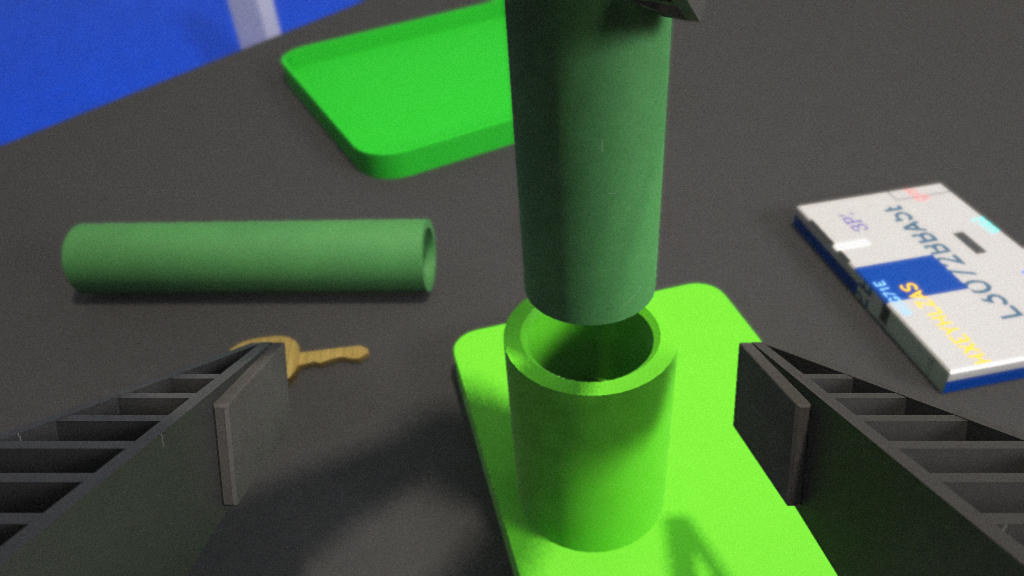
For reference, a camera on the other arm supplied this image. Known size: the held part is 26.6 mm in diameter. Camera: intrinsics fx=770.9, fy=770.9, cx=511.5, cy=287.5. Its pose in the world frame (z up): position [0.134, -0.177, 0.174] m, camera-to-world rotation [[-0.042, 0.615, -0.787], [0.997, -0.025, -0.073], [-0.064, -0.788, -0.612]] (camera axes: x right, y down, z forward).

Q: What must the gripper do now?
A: It's lined up and straight, so slide it straight in.

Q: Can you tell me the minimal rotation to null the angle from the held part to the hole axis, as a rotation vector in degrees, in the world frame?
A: [0, 0, 0]

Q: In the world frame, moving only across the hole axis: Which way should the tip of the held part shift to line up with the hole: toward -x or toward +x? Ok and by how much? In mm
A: 0.2 mm +x
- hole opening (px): (590,332)
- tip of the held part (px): (589,282)
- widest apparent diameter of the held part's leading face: 131 px
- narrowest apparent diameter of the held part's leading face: 80 px
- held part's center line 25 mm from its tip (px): (589,175)
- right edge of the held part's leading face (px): (655,282)
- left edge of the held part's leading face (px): (524,283)
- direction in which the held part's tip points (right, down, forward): [0.07, 0.79, 0.61]

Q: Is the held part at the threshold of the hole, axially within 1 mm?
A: no
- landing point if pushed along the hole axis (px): (589,332)
